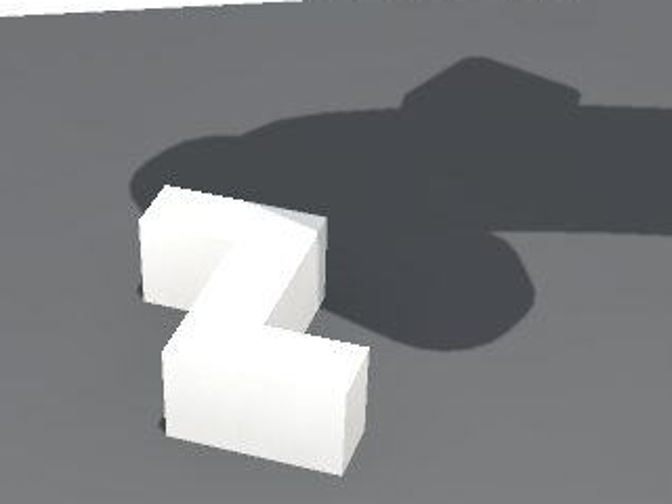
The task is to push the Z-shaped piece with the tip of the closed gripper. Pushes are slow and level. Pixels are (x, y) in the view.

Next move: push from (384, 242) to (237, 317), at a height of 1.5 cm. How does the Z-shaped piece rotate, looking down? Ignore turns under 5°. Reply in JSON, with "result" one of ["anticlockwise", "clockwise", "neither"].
{"result": "anticlockwise"}
